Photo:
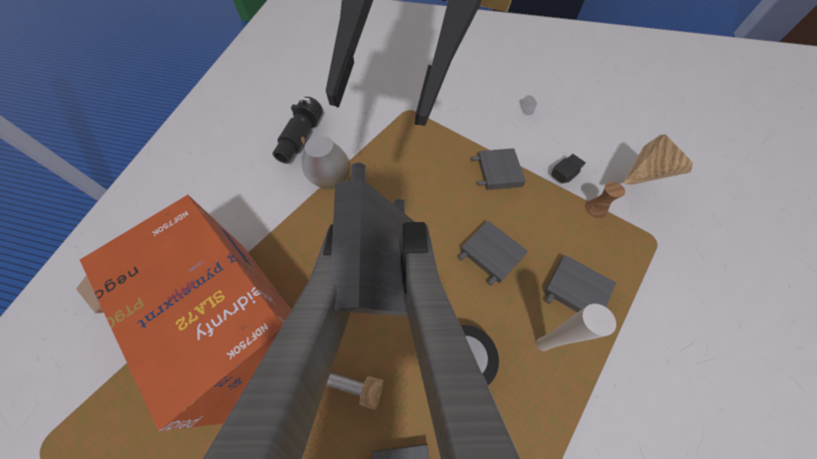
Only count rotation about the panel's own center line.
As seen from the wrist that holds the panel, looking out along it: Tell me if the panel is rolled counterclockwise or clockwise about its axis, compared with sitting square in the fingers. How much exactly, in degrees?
22 degrees counterclockwise

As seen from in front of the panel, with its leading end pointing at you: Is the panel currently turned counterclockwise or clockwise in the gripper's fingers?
Clockwise

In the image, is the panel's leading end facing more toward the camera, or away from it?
Away
